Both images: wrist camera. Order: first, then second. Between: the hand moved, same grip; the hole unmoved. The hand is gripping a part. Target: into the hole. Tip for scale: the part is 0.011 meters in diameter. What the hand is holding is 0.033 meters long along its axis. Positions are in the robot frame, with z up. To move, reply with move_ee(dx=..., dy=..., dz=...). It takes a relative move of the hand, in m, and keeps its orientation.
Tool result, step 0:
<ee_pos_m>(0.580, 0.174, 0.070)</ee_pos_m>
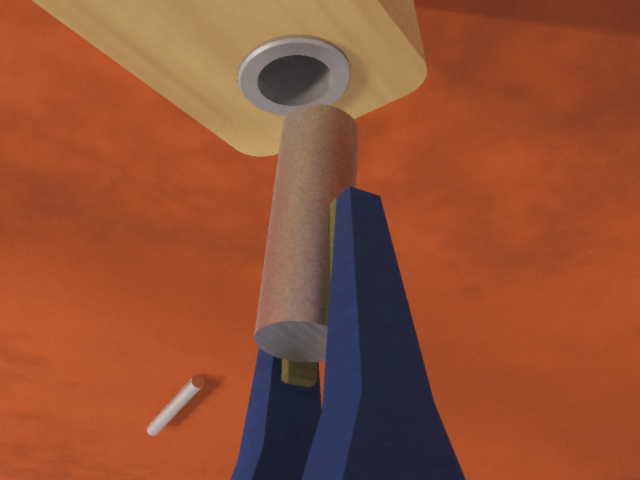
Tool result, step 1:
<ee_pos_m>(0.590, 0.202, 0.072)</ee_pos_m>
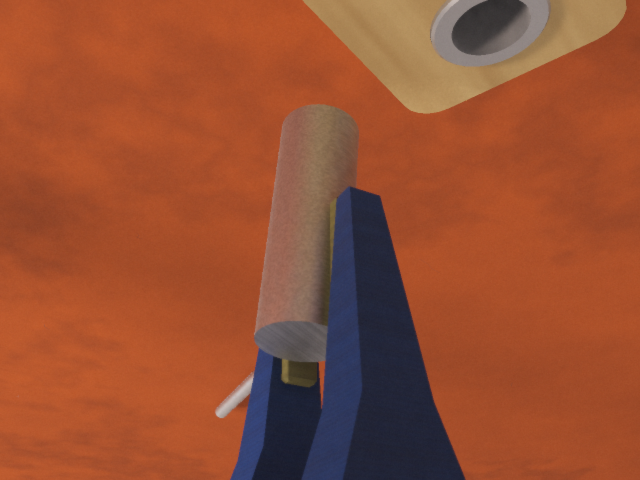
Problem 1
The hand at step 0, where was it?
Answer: (0.580, 0.174, 0.070)
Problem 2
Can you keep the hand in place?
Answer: move_ee(dx=0.000, dy=0.000, dz=0.000)
